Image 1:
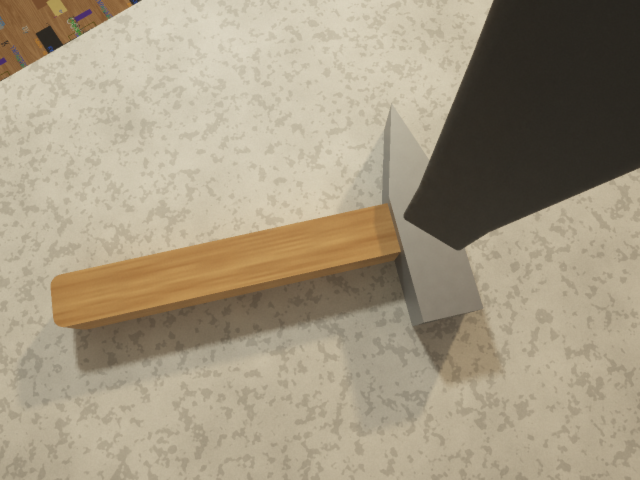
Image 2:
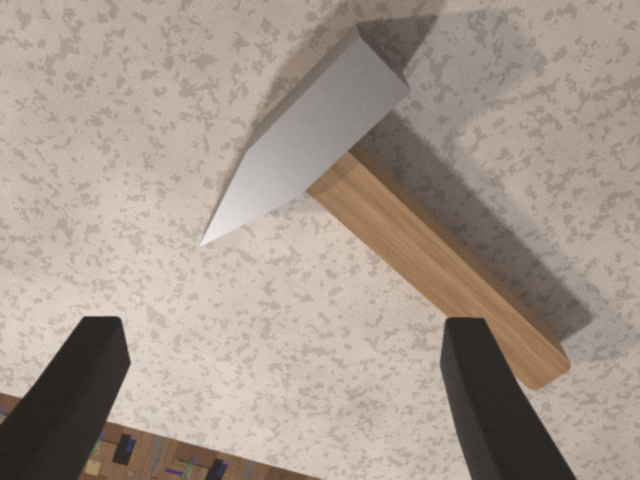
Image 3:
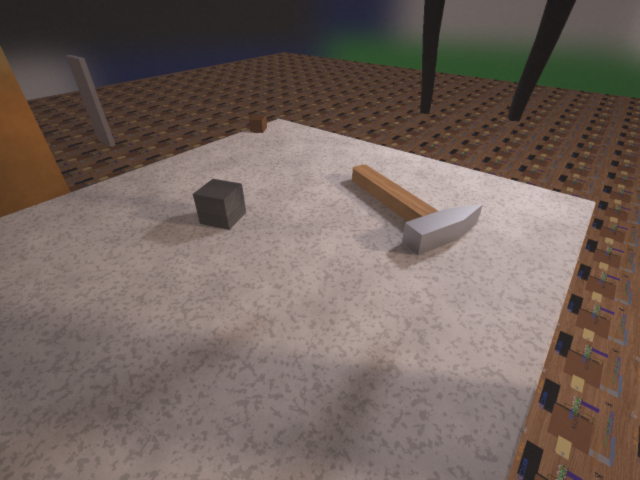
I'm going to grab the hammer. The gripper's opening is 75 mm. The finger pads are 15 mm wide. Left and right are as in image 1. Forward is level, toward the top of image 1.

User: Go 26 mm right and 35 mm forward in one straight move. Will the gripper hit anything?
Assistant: No.
